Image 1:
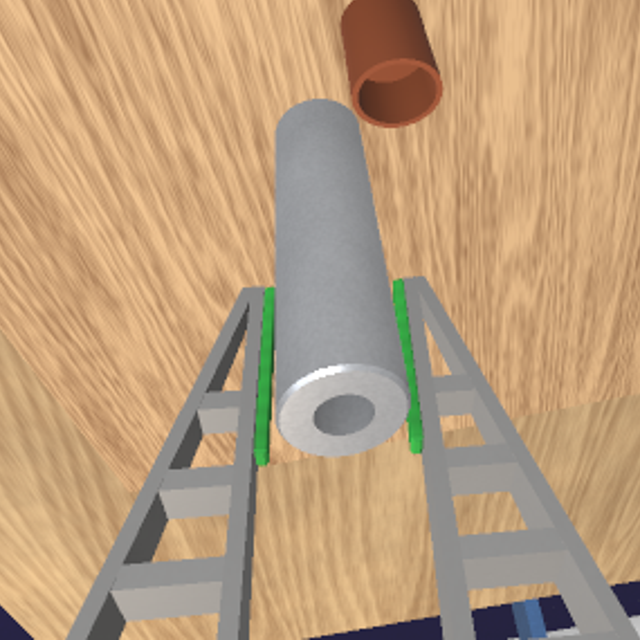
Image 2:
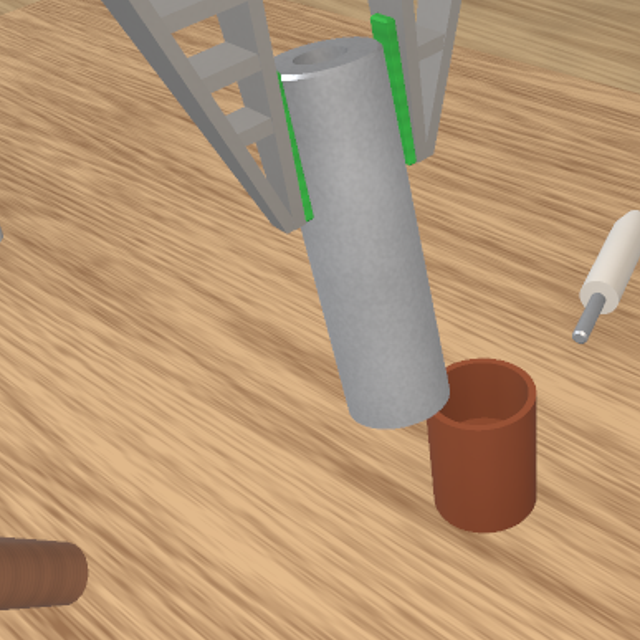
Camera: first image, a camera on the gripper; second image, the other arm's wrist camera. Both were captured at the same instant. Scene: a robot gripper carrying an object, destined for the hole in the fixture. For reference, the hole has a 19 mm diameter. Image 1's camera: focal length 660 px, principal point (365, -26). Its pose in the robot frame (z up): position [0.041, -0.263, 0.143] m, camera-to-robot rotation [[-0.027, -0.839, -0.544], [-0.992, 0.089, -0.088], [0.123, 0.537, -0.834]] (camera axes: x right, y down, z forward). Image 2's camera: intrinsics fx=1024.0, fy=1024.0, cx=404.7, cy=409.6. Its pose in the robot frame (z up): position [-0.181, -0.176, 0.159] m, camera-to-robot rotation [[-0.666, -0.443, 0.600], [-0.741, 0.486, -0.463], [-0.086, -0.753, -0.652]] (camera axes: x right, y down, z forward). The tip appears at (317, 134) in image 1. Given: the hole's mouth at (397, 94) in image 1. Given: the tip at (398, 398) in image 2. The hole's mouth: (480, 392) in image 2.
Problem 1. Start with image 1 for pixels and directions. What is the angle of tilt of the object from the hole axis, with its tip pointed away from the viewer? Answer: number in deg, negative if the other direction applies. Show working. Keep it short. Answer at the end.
Tip at (317, 134)
50 mm back along its center line: (336, 336)
If it were straight, that would be at (337, 368)
The difference has a component of 27.1 px toward the viewer
At about 3.41 px/mm, that's 27.1 / 3.41 = 7.9 mm
Its tail end leans asin(7.9 / 50) = 9° that way, so its tip points away from the viewer
Answer: 9
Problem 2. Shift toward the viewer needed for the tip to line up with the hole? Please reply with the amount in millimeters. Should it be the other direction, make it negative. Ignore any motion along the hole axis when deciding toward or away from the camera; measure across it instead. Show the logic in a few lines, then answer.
Image 1: tip at (317, 134), hole at (397, 94)
Image 2: tip at (398, 398), hole at (480, 392)
Let g be the gap along the axis, d the offset away from image 1's camera, and s the offset to the right in image 1
s ≈ -19.5 mm
In image 1 it looks 4.5 mm out along the axis: 0.7 g + 0.71 d + 0.06 s = 4.5
In image 2 it looks -0.3 mm out along the axis: 0.77 g - 0.43 d + 0.48 s = -0.3
Solving: g = 10.5 mm, d = -2.3 mm
Answer: -2.3
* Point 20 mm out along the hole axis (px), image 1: (412, 159)
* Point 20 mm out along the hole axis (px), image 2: (475, 309)
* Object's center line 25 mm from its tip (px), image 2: (370, 276)
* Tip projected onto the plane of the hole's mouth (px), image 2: (403, 441)
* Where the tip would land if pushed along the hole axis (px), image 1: (315, 101)
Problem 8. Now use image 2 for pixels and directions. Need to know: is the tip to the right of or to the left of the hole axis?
Left
